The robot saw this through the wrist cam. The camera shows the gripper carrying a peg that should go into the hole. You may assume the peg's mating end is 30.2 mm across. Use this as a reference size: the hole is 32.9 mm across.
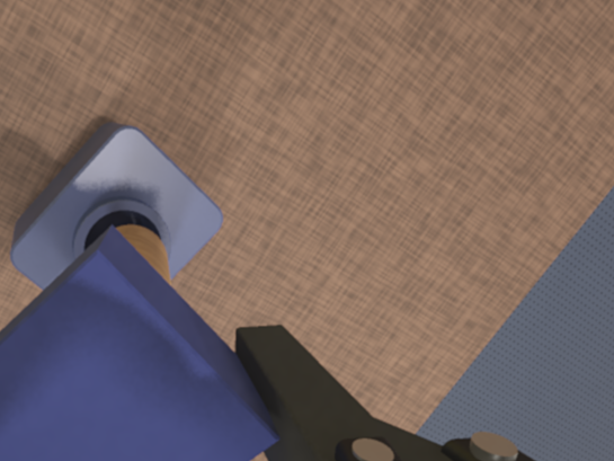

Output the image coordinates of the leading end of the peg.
(130,261)
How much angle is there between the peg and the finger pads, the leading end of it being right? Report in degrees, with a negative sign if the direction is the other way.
7
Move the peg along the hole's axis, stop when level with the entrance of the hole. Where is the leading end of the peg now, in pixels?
(128,258)
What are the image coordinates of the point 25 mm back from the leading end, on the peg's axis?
(127,275)
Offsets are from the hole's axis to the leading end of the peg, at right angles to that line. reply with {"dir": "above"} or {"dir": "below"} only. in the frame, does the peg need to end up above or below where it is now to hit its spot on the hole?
{"dir": "above"}
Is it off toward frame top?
No
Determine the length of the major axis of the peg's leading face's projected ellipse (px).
74
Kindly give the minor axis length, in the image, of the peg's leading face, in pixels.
71
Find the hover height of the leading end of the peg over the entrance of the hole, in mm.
5
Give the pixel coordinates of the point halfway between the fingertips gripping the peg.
(101,369)
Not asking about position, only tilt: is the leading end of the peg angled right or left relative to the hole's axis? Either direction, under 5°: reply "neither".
Right
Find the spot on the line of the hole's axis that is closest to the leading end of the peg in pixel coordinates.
(125,252)
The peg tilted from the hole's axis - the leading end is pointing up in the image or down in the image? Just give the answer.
Down
